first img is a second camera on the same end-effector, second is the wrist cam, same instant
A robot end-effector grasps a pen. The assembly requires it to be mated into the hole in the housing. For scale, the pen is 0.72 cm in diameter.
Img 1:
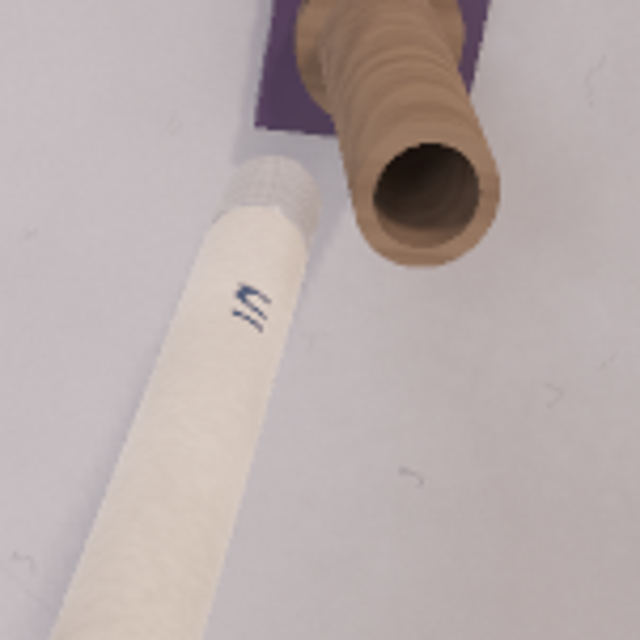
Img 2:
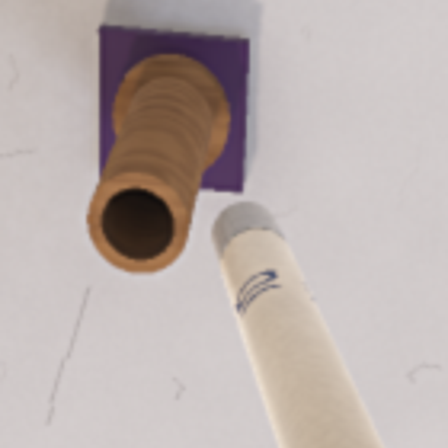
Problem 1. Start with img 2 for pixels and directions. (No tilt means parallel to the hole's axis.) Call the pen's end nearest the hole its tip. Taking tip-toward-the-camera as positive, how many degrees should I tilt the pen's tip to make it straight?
4 degrees

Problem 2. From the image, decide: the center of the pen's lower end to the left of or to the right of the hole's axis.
Right

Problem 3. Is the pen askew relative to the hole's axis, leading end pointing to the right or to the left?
Left
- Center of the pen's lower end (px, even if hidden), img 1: (272, 201)
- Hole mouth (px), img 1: (426, 196)
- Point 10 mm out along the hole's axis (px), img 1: (439, 239)
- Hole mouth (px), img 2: (138, 224)
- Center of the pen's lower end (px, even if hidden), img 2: (245, 234)
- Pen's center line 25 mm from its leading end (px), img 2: (273, 305)
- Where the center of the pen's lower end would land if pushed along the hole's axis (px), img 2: (246, 225)
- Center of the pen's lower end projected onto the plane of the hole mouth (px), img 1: (270, 189)

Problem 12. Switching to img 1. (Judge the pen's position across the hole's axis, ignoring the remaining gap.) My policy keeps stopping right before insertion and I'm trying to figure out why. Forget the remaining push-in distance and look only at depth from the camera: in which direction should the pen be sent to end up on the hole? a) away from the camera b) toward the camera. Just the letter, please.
a

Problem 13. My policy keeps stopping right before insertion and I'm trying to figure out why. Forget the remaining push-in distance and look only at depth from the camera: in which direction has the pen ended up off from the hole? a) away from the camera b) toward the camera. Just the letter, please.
b

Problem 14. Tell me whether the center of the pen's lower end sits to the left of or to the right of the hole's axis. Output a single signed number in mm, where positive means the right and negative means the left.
-10.7

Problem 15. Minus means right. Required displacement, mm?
-10.7 mm
